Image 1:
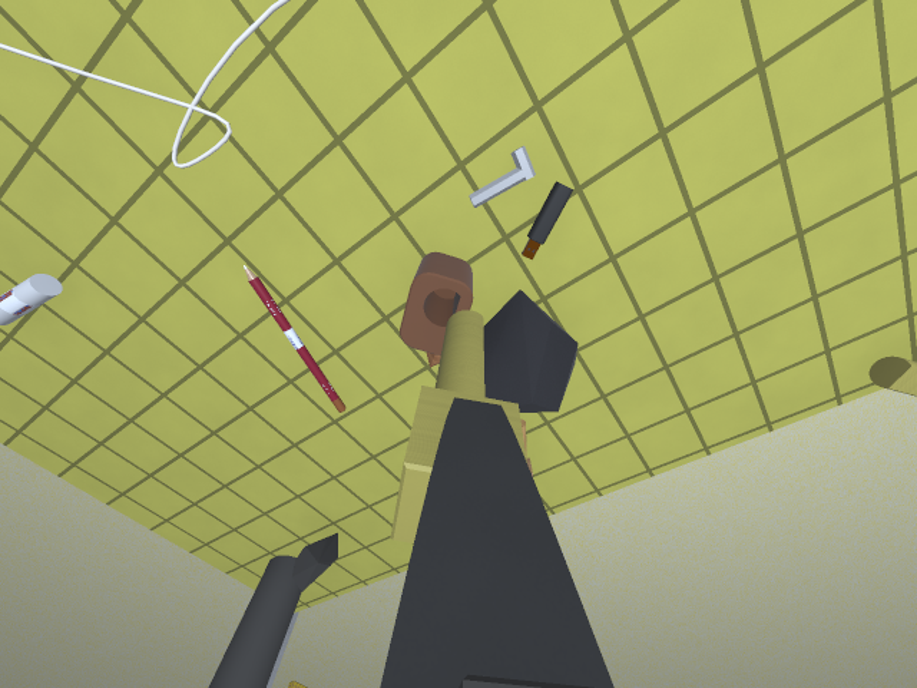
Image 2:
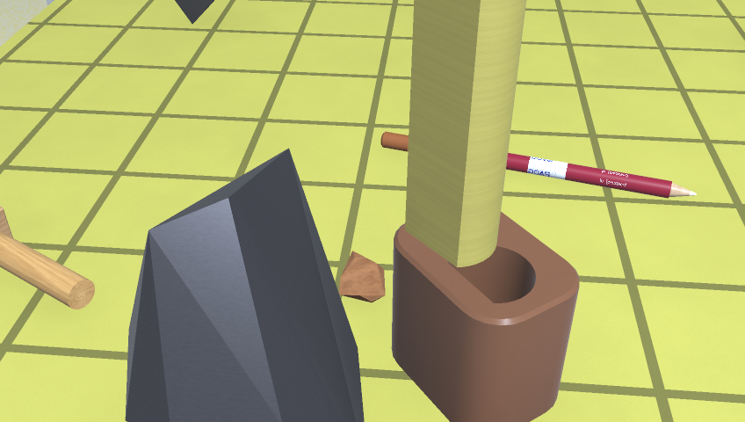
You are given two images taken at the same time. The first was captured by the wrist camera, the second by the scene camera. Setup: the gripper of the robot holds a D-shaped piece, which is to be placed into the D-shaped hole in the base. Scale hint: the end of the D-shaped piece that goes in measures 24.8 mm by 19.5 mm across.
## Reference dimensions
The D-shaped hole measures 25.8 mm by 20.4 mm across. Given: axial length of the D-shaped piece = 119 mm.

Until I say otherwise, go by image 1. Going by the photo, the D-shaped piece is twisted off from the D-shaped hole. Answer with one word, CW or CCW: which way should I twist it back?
CW

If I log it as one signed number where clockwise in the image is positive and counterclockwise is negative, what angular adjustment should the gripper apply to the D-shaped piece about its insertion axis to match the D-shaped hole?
6°

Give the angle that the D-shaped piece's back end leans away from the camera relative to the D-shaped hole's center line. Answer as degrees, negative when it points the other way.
0

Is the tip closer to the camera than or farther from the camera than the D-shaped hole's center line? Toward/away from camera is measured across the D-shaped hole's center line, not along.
Farther

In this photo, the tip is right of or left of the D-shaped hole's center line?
Right

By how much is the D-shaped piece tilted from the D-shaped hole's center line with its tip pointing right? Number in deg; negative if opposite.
1
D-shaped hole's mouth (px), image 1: [444, 308]
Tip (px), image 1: [467, 329]
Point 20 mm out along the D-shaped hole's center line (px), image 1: [442, 322]
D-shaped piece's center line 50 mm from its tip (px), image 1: [464, 379]
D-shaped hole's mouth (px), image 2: [490, 272]
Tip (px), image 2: [449, 238]
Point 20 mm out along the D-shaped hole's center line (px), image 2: [496, 216]
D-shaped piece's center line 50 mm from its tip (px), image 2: [463, 62]
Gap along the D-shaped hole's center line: 18.5 mm
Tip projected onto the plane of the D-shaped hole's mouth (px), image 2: [446, 290]
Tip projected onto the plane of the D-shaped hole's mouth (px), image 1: [467, 316]

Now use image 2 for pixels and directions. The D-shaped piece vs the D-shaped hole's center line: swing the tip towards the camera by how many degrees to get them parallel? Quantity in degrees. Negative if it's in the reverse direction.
-1

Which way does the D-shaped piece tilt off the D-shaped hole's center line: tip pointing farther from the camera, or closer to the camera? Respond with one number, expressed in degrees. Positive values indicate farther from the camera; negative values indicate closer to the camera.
-1

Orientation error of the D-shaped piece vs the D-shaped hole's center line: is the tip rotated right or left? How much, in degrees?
0°
